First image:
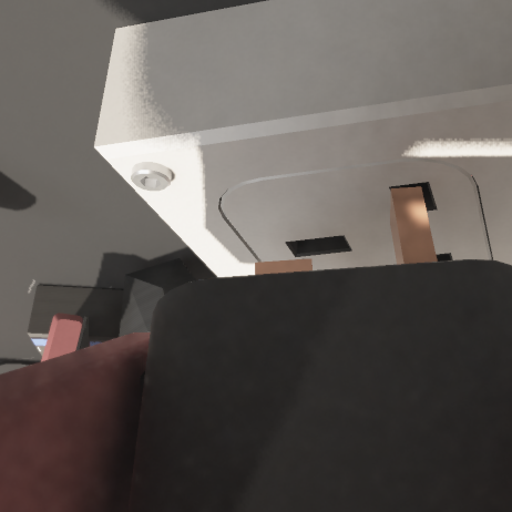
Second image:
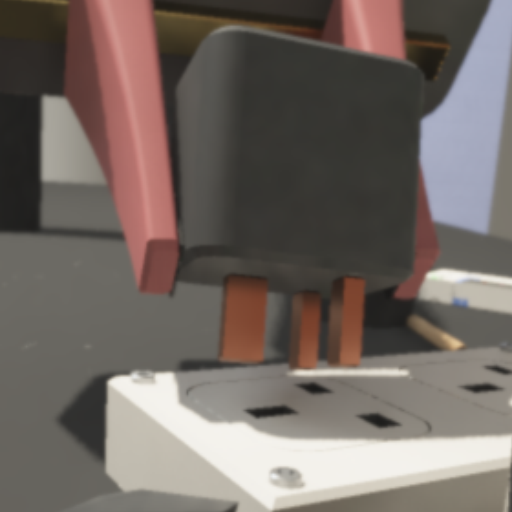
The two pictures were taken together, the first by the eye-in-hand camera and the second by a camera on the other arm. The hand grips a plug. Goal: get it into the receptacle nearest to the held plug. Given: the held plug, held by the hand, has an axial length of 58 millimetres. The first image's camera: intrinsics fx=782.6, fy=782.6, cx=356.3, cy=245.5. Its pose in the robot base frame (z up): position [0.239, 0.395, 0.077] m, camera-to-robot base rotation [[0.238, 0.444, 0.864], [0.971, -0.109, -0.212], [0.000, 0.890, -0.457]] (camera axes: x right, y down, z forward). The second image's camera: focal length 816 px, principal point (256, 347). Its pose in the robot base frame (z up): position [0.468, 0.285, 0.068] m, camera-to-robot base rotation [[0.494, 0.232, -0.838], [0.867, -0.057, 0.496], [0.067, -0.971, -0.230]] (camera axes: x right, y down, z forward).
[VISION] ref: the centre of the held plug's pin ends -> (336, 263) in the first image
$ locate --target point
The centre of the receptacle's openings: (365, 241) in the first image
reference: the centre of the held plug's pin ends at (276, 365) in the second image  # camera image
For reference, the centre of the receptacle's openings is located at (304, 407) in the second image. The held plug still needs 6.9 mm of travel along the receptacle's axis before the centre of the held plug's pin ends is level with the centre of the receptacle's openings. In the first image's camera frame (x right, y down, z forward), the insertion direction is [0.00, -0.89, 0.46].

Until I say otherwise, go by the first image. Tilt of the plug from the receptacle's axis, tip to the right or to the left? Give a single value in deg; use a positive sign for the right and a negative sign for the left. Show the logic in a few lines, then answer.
Tip at (336, 263)
30 mm back along its center line: (354, 451)
If it were straight, that would be at (333, 478)
The difference has a component of 20.7 px to the right
At about 8.24 px/mm, that's 20.7 / 8.24 = 2.5 mm
Its rear end leans asin(2.5 / 30) = 5° that way, so its tip points to the left
So: -5
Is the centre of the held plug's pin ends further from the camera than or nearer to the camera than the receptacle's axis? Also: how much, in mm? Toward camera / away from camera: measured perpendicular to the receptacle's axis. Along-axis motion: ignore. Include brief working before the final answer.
The first image: tip at (336, 263), receptacle at (365, 241)
The second image: tip at (276, 365), receptacle at (304, 407)
Let g be the gap along the axis, d the offset away from the first image's camera, and s the offset to the right in the first image
s ≈ -4.3 mm
In the first image it looks 3.2 mm out along the axis: 0.89 g + 0.46 d + 0.01 s = 3.2
In the second image it looks 7.9 mm out along the axis: 0.96 g - 0.28 d + 0.1 s = 7.9
Solving: g = 6.9 mm, d = -6.2 mm
So: 6.2 mm nearer
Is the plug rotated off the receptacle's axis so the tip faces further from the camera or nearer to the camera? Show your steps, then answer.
If it were straight, the plug would be seen about 64° from end-on
It's seen about 47° from end-on
Its rear end leans 64 - 47 = 17° nearer to the camera, so its tip points further from the camera
So: further
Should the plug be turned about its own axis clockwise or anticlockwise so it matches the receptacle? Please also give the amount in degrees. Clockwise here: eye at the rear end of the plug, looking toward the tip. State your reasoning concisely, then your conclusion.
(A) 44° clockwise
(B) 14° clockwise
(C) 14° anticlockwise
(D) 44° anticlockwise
Across its tip, its midline runs from (256, 269) to (416, 258)
Matched to the receptacle, that would run from (260, 282) to (414, 244)
So it's rolled about 14° clockwise
So: C
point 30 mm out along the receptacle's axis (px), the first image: (366, 435)
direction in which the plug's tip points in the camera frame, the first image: [-0.09, -0.71, 0.70]
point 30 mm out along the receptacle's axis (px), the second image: (317, 253)
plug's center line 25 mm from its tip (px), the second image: (284, 240)
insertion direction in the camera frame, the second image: [-0.07, 0.97, 0.23]
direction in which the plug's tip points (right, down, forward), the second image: [-0.07, 0.99, -0.08]
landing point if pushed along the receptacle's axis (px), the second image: (273, 398)
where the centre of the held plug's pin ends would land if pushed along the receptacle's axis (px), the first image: (337, 221)
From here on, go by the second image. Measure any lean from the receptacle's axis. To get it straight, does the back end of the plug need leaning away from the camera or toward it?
Toward the camera
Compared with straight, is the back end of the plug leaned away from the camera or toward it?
Away from the camera
